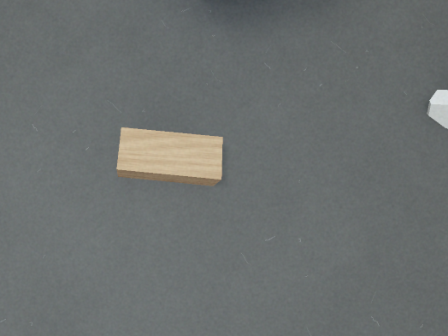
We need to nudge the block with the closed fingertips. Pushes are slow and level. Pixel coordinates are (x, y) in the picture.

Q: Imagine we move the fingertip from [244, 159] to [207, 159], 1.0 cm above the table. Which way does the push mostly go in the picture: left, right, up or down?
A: left

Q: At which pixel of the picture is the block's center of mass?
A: [168, 157]

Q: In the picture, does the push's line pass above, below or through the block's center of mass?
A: Through it

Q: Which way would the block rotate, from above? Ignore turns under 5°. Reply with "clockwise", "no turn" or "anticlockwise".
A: no turn
